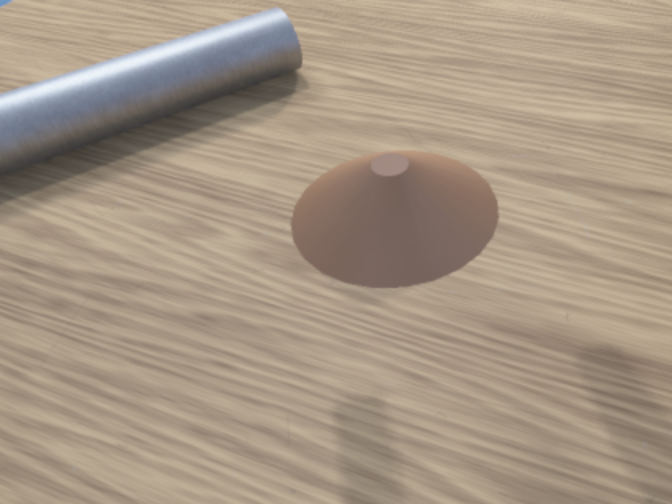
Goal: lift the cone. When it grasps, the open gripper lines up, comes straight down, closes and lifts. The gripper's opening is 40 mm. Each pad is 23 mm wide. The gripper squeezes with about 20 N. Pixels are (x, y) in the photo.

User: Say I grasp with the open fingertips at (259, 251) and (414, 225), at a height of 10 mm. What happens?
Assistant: A finger hits the cone on the way in.
